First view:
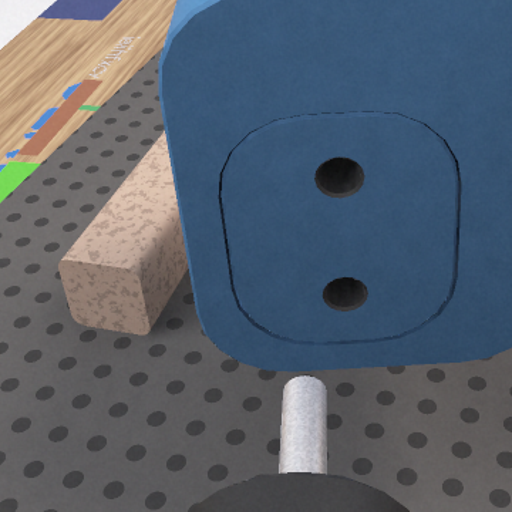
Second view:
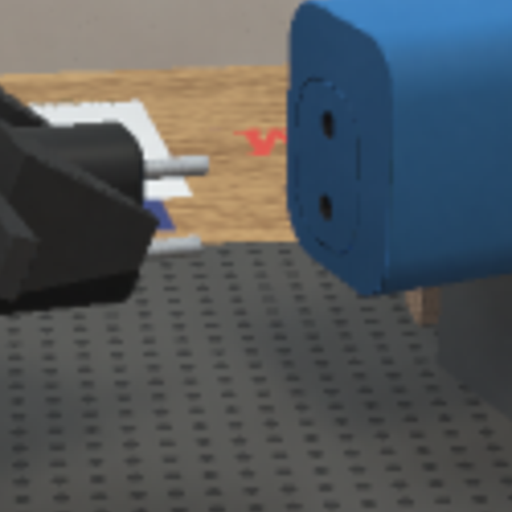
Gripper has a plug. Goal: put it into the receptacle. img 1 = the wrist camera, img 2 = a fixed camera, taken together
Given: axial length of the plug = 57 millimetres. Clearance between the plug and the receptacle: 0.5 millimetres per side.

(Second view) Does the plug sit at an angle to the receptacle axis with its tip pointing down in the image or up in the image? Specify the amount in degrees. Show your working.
Tip at [203, 205]
10 mm back along its center line: [160, 209]
If it were straight, that would be at [160, 211]
The difference has a component of 2.4 px up in the image
At about 4.69 px/mm, that's 2.4 / 4.69 = 0.5 mm
Its back end leans asin(0.5 / 10) = 3° that way, so its tip points down in the image
Answer: 3° down

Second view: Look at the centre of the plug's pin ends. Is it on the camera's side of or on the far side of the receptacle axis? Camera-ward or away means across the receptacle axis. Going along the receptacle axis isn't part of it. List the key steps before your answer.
The second view: tip at [203, 205], receptacle at [326, 166]
The first view: tip at [303, 452], receptacle at [342, 238]
Let g be the gap along the axis, d the offset away from the second view's camera, and s the offset downward in the second view
s ≈ 4.6 mm
In the second view it looks 27.9 mm out along the axis: 0.9 g + 0.44 d = 27.9
In the first view it looks -5.6 mm across the axis (right is positive): -0.93 d + 0.36 s = -5.6
Solving: g = 27.2 mm, d = 7.8 mm
Answer: far side

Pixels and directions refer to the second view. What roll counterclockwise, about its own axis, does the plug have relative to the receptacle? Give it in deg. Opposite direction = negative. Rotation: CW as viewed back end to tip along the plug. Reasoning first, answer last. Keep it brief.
Across its tip, its midline runs from [199, 254] to [207, 156]
Matched to the receptacle, that would run from [200, 255] to [205, 154]
So it's rolled about 5° clockwise
Answer: -5
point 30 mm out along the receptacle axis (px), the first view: [354, 425]
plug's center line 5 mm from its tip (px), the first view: [302, 491]
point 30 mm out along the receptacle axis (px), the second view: [202, 183]
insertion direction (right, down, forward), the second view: [0.87, -0.20, 0.45]
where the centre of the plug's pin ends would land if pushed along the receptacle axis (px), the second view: [314, 189]
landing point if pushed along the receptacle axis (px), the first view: [302, 284]

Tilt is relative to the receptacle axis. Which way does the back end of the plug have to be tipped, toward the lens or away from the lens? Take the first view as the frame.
Away from the lens

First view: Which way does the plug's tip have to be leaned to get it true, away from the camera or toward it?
Toward
